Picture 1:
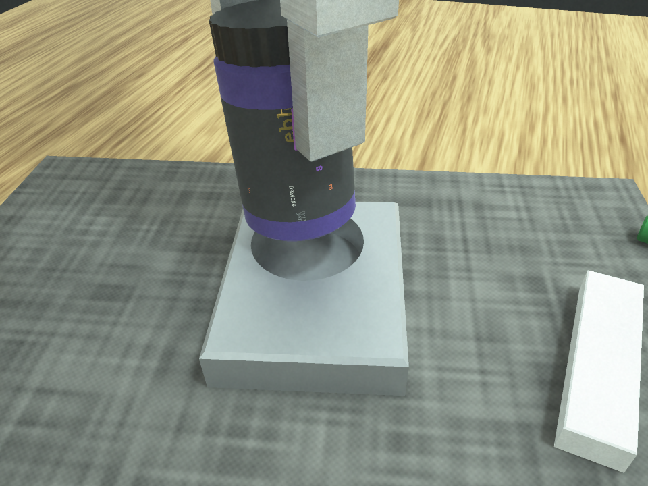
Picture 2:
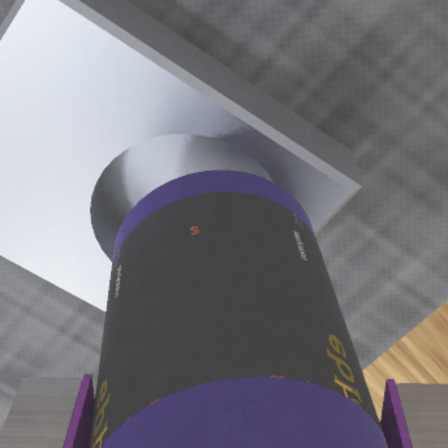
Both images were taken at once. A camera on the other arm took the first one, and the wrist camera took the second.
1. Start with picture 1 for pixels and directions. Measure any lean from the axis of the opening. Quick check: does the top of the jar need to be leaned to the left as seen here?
No.
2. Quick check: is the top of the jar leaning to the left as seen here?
Yes.
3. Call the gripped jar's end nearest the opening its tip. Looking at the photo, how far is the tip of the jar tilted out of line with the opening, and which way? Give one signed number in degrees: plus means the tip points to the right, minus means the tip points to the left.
3°
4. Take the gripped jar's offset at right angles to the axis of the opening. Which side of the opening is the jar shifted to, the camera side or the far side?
The far side, 7.6 mm.
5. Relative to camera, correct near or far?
Near
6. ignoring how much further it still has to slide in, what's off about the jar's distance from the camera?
it's too far
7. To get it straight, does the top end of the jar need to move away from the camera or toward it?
Toward
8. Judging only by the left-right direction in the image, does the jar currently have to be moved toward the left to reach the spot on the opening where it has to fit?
No
